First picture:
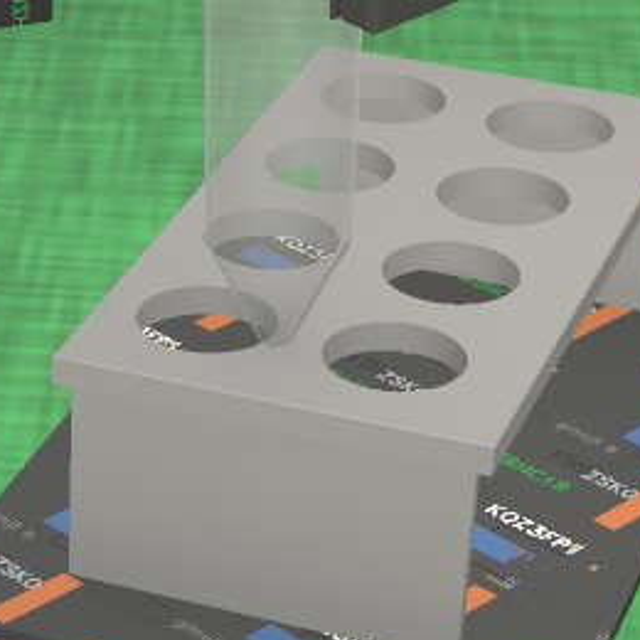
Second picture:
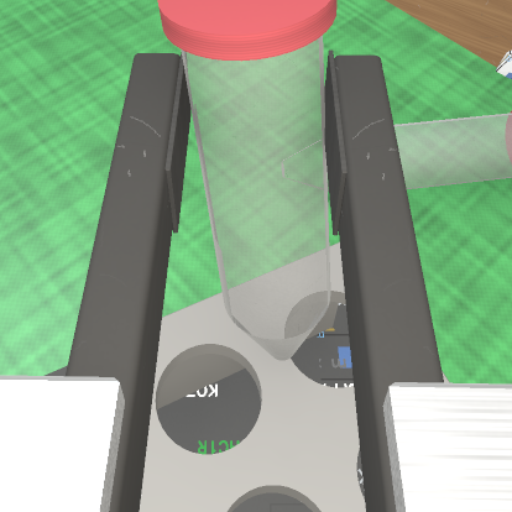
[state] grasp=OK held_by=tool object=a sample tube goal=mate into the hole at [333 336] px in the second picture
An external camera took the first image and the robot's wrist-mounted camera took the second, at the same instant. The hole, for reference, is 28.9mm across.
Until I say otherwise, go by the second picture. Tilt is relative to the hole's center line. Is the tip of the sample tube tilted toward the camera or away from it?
toward
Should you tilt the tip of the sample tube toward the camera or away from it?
away
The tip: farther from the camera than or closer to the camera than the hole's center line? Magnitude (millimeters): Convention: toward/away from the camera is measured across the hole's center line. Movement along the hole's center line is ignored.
Closer, 8.0 mm
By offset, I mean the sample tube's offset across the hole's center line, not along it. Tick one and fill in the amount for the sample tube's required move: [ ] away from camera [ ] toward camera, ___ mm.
Away from camera, 8.0 mm
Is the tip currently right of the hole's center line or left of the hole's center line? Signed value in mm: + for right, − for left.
-13.6
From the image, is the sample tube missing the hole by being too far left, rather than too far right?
Yes
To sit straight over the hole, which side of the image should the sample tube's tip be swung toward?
Left
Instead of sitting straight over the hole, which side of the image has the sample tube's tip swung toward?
Right
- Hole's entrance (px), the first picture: (207, 318)
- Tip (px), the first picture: (275, 335)
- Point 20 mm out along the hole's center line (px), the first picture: (211, 229)
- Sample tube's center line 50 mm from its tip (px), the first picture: (281, 128)
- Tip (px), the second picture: (282, 349)
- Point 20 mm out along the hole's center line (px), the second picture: (342, 303)
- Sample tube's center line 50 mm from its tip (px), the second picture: (270, 227)
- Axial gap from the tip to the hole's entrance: 0.8 mm
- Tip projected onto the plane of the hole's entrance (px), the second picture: (282, 350)
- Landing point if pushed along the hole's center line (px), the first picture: (275, 339)
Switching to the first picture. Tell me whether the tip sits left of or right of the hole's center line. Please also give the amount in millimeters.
Right, 13.9 mm
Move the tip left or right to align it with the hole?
Left
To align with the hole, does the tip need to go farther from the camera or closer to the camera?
Farther
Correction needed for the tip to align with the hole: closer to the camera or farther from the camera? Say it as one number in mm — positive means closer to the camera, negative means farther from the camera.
-7.4
